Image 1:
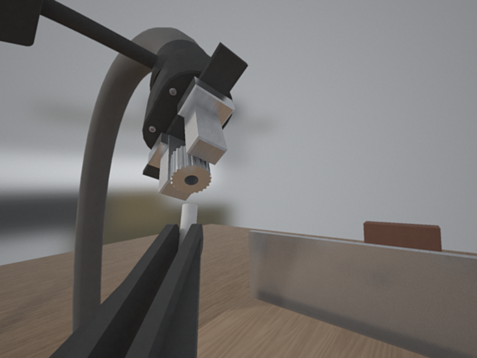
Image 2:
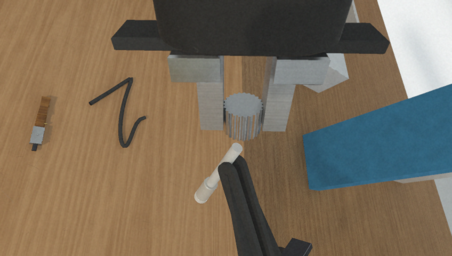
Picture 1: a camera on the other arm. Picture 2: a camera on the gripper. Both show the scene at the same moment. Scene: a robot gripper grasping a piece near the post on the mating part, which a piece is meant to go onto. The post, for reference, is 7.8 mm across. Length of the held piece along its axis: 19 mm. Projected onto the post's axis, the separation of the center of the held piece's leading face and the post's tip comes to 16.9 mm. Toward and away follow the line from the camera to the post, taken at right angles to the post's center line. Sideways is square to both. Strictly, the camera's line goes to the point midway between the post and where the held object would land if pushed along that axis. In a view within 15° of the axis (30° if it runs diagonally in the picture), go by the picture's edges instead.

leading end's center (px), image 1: (191, 180)
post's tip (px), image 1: (190, 205)
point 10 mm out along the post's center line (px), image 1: (191, 188)
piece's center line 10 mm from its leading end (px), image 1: (190, 168)
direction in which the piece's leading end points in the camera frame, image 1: [0.19, 0.70, -0.69]
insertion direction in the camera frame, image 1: [0.01, 0.91, -0.41]
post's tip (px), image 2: (237, 147)
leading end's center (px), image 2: (241, 128)
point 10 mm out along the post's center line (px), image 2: (243, 138)
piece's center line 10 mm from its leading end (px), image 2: (242, 115)
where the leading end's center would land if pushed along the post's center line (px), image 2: (231, 143)
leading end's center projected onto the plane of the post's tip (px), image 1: (189, 208)
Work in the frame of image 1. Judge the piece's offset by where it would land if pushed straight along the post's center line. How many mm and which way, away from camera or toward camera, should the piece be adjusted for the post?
5 mm toward the camera.
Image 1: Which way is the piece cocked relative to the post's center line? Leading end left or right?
right
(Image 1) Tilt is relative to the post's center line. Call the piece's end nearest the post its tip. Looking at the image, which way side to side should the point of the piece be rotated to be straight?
Left
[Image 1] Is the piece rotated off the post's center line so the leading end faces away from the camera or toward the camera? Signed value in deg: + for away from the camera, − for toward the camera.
-22
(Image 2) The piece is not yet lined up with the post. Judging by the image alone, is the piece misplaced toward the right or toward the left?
Toward the left
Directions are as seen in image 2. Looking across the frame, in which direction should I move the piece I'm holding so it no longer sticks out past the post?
To the right.
